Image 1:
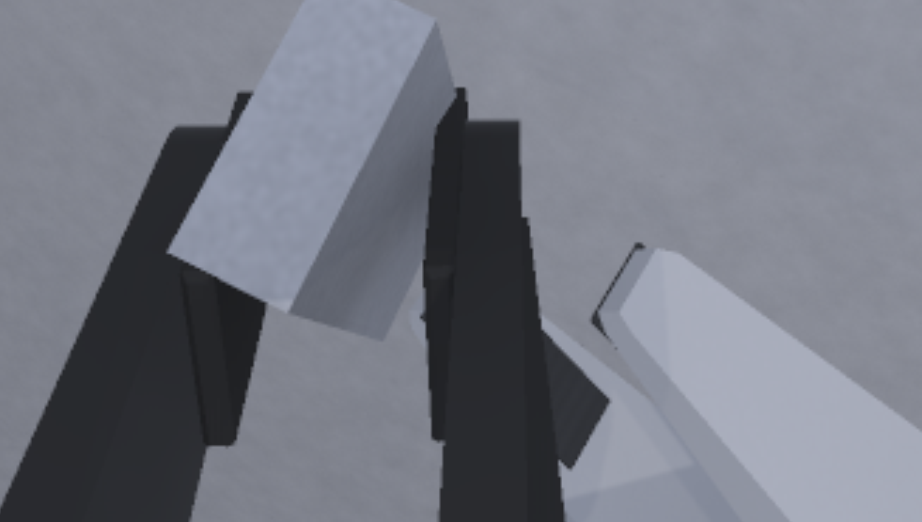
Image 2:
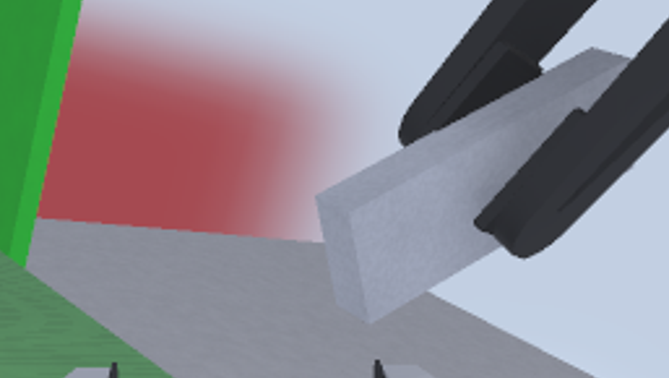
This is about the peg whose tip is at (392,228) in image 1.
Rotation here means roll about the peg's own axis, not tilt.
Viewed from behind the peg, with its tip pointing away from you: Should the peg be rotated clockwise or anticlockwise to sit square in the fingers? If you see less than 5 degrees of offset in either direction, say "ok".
anticlockwise

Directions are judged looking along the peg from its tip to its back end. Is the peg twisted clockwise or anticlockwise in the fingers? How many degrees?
anticlockwise, 26 degrees
